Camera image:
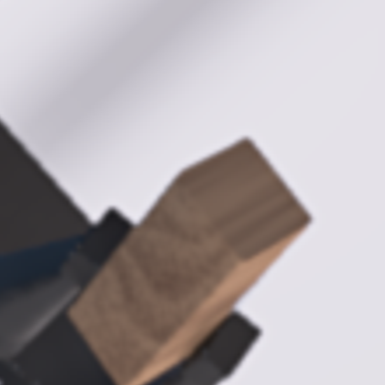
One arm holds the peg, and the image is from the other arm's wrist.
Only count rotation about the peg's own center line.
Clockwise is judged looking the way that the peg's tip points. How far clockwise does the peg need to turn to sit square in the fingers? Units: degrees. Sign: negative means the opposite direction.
+19.5

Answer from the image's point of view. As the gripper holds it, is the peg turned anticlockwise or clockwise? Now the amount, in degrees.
clockwise, 19.5°

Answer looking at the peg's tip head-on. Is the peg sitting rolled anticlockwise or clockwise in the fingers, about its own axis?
clockwise

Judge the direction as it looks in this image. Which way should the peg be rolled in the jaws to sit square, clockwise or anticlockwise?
anticlockwise
